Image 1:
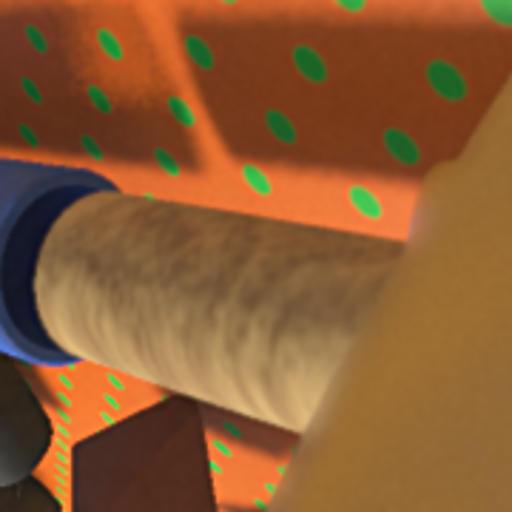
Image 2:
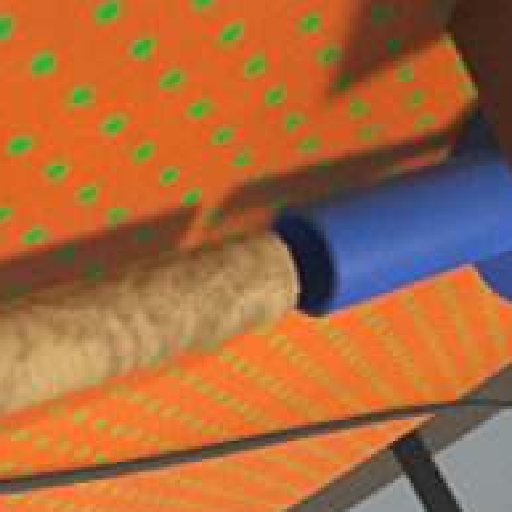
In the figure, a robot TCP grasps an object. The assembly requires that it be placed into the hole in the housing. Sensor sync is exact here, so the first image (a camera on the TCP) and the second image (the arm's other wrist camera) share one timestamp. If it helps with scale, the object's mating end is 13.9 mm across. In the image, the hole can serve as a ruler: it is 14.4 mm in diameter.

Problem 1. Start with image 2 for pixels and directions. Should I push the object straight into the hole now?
Yes. It's lined up and straight, so guide it straight in.
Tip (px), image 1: (104, 275)
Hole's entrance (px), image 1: (68, 268)
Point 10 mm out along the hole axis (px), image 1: (127, 283)
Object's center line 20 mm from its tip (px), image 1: (247, 312)
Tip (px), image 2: (268, 272)
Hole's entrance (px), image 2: (300, 262)
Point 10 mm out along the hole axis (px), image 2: (248, 279)
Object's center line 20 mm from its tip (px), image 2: (154, 309)
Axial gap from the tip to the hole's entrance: 0.62 cm
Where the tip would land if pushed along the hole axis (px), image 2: (300, 262)
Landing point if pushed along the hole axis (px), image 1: (68, 266)
